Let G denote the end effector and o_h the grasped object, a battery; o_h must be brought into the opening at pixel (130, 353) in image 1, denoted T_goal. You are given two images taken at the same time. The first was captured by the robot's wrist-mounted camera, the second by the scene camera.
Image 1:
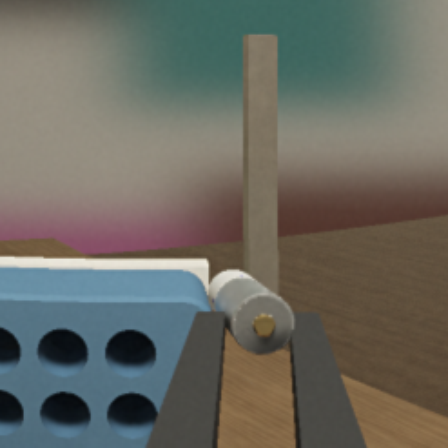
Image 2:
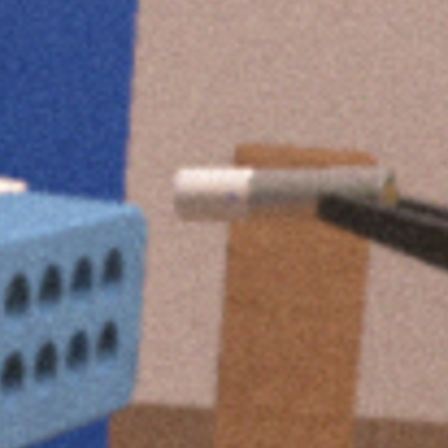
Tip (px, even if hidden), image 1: x=232, y=294
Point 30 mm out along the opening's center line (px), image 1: x=128, y=400
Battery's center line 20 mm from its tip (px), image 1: x=244, y=306
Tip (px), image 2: x=181, y=196
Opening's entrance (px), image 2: x=112, y=275
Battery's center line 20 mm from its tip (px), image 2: x=274, y=195
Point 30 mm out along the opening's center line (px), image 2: x=253, y=294
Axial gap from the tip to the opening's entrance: 4.9 mm
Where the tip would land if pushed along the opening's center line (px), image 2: x=159, y=193
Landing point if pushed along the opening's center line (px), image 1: x=230, y=289
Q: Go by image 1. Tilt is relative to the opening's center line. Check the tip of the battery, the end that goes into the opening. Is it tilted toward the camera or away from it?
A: Away from it
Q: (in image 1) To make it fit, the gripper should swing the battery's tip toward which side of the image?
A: Right
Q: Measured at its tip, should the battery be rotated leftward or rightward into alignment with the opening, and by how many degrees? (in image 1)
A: Rightward, 2.4°
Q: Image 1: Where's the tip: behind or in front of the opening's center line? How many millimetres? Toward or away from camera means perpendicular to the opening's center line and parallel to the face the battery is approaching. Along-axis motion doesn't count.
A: 11.7 mm in front
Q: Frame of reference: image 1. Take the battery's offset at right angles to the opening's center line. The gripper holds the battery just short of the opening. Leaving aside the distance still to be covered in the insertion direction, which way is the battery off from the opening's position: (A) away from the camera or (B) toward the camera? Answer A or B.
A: B
